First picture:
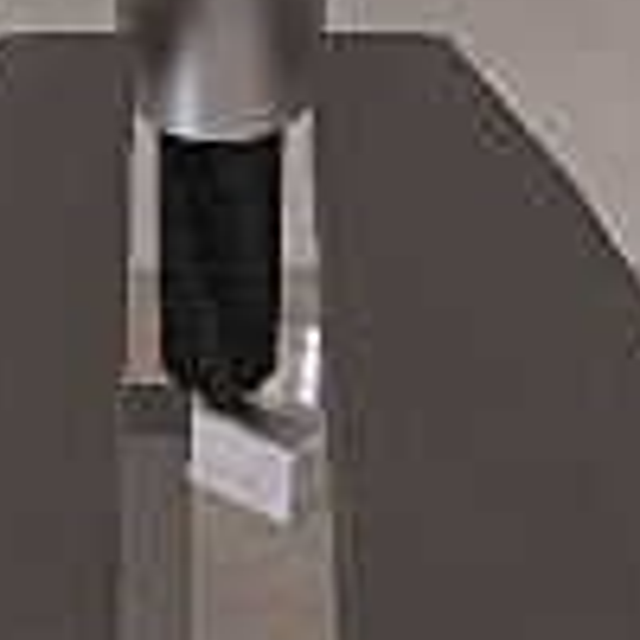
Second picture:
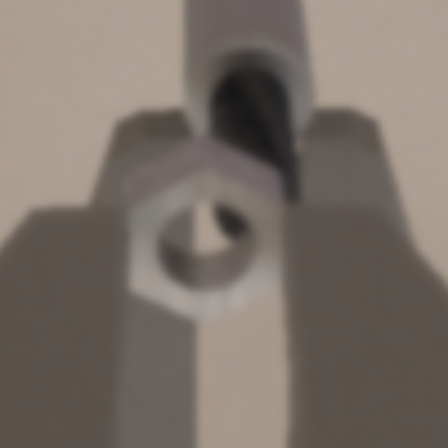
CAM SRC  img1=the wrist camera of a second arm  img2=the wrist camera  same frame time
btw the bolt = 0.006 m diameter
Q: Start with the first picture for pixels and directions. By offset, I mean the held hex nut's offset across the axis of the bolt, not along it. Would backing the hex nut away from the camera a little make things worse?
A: Yes
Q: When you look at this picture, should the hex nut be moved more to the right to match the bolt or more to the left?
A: left
